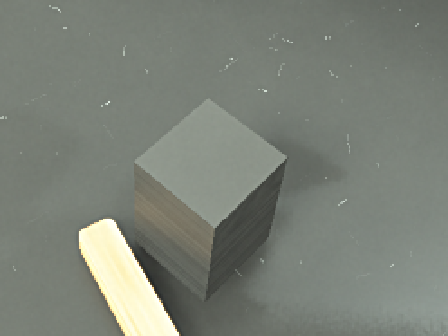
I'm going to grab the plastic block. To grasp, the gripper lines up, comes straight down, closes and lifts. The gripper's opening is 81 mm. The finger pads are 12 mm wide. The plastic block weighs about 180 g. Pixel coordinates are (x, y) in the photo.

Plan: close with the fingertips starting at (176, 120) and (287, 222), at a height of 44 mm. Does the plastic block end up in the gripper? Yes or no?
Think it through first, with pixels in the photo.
Way in: clear.
The fingers overlap it by 34 mm from their tips.
Width at the pads: 50 mm
Once gripped, the pads press on it head-on.
Weight: about 180 g
Center of mass: (206, 202), 22 mm horizontally from the middle of where it's gripped
The pads can hold that.
Answer: Yes
